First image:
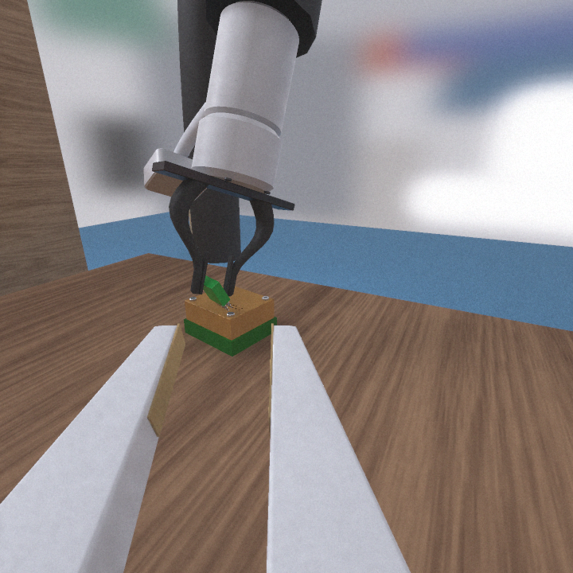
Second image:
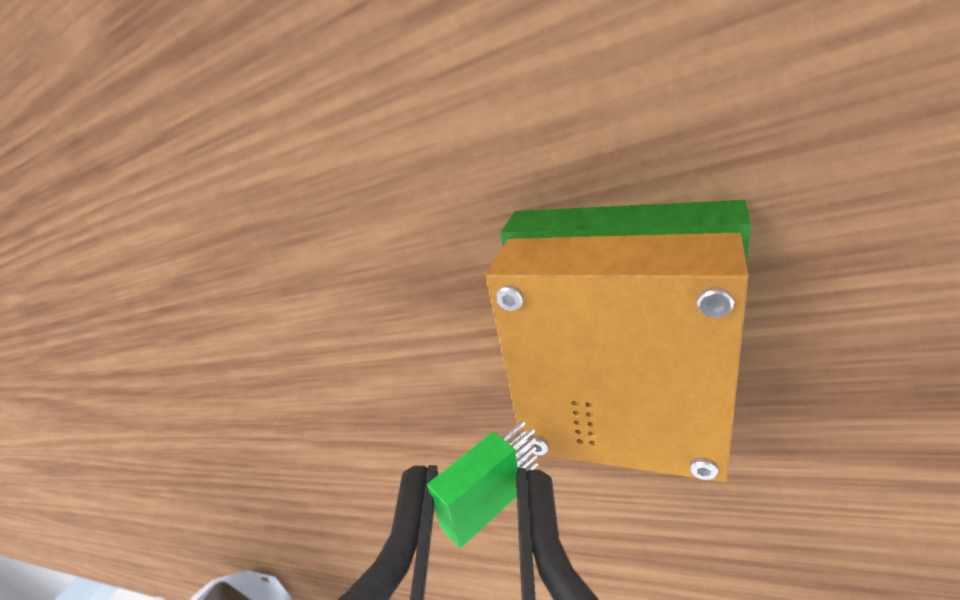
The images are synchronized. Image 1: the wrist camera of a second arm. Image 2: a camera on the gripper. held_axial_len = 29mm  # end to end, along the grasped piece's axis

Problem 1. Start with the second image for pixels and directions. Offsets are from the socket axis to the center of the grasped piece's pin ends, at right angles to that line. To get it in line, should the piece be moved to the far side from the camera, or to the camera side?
To the camera side, 6.7 mm.

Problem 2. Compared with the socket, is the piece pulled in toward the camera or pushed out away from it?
Pushed out

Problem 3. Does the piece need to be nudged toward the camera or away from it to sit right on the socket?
Toward it

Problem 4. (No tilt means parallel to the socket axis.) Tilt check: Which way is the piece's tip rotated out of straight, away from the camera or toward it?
The tip is rotated 8.9° toward the camera.

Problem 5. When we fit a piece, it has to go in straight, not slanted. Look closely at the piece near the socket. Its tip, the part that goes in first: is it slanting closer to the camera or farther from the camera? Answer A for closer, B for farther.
A

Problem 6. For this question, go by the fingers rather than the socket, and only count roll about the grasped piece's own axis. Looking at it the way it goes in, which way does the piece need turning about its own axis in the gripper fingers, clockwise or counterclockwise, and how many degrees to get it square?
12.0° clockwise

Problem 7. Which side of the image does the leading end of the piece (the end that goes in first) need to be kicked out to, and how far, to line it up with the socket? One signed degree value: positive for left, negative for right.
28.4°

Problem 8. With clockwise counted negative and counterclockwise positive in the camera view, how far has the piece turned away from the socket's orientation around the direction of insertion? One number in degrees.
-5.9°

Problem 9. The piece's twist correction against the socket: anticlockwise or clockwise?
The twist correction is anticlockwise.

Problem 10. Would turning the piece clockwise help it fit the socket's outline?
No.

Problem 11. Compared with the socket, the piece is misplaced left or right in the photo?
Left

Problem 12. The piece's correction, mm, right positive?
12.2 mm
